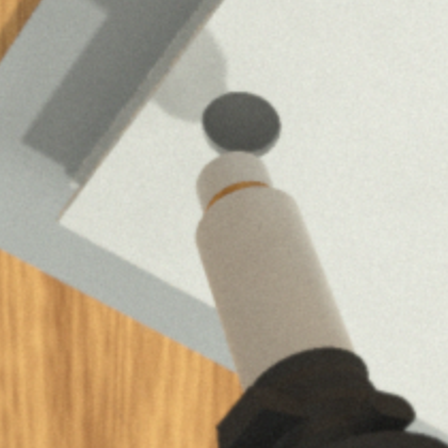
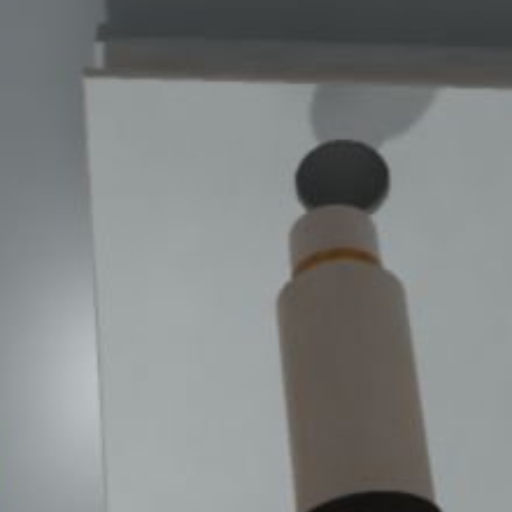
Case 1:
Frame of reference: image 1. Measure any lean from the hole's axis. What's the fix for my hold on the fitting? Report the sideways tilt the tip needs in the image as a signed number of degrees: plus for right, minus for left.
18°
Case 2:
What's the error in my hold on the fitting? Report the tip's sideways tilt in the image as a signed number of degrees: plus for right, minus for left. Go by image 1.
-18°
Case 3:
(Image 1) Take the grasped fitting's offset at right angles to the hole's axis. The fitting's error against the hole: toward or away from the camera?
Away
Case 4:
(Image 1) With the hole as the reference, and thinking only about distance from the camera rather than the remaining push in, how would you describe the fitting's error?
Further from the camera than the target
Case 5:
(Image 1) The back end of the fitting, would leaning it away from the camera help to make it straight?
No
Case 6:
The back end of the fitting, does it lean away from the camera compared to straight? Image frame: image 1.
Yes
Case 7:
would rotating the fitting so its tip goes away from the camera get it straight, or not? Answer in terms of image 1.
yes
